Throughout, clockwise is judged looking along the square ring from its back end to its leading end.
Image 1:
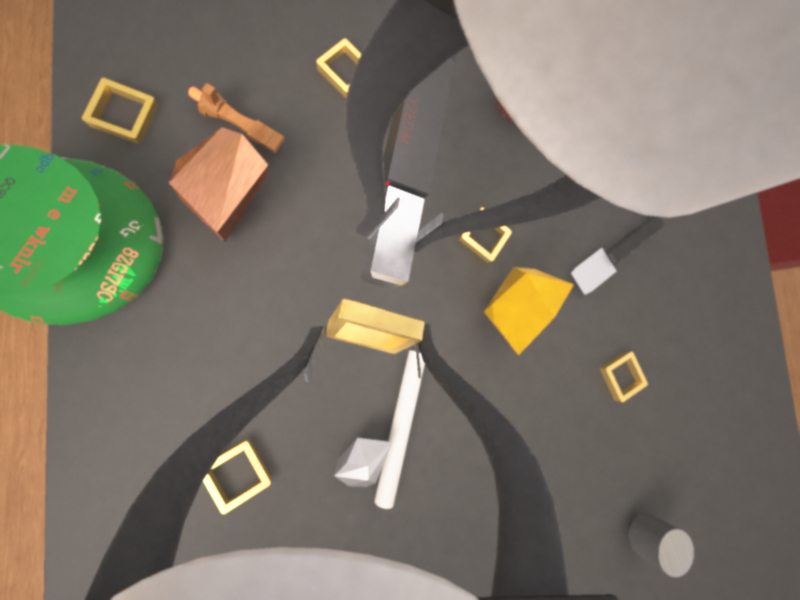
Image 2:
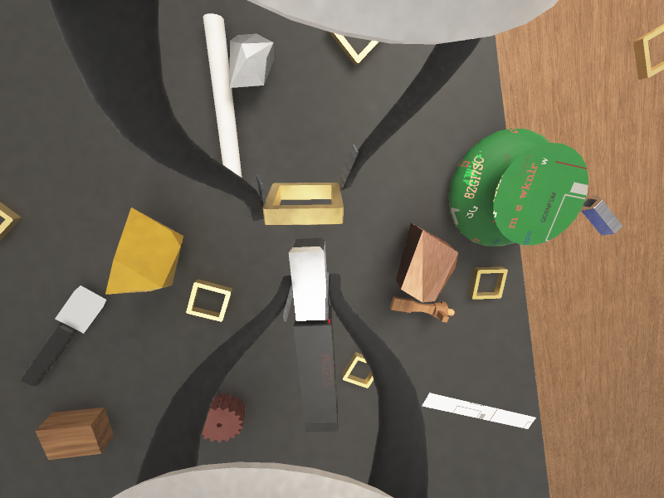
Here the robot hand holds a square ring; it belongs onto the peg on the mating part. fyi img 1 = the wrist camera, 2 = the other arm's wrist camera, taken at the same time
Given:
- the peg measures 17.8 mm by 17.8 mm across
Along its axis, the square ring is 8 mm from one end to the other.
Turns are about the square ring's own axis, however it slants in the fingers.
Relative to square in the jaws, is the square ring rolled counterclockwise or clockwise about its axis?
clockwise
